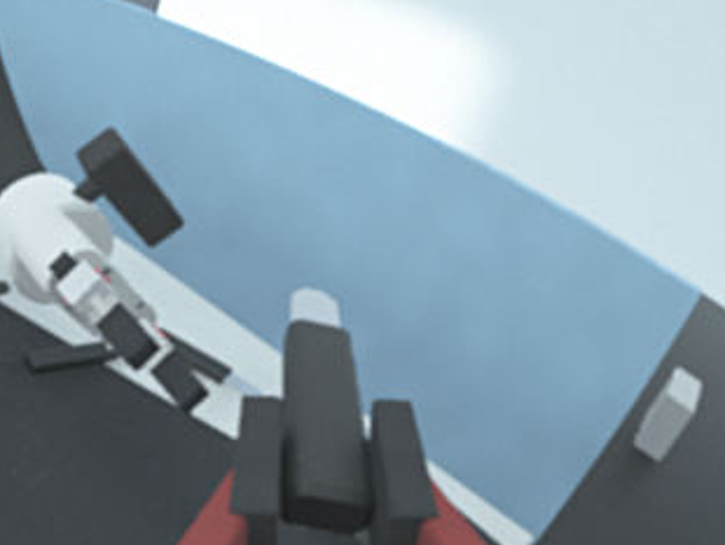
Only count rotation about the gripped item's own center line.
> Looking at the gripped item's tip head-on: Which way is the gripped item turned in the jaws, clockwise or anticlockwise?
Anticlockwise
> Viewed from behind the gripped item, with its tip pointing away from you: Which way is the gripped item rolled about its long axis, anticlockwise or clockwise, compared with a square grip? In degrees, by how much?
12.0° clockwise
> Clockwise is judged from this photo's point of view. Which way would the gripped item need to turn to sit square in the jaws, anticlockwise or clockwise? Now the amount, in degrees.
12.0° anticlockwise
